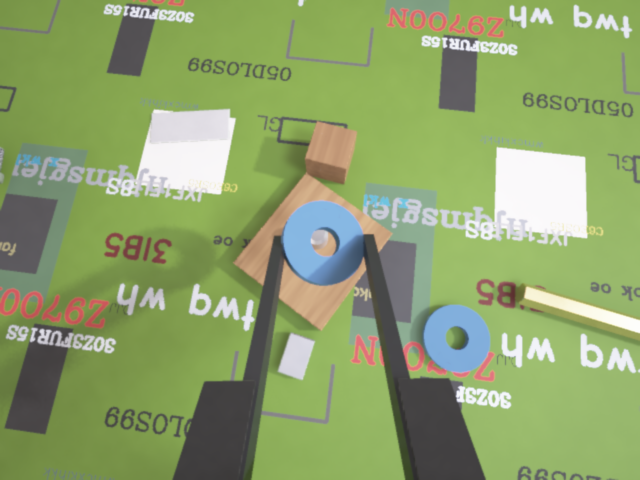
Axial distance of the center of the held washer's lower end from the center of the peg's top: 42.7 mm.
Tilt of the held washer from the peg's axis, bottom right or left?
Left
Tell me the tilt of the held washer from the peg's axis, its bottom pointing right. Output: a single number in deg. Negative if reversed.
-19
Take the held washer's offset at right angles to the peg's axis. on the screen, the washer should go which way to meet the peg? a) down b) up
b
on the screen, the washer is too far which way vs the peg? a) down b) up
a
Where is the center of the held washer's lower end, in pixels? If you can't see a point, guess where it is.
(321, 244)
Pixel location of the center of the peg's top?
(316, 233)
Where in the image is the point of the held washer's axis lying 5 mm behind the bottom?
(325, 242)
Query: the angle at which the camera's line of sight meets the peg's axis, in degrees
14°
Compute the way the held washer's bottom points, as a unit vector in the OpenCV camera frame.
[-0.32, 0.23, 0.92]
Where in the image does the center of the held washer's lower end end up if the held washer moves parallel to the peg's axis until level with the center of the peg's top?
(322, 258)
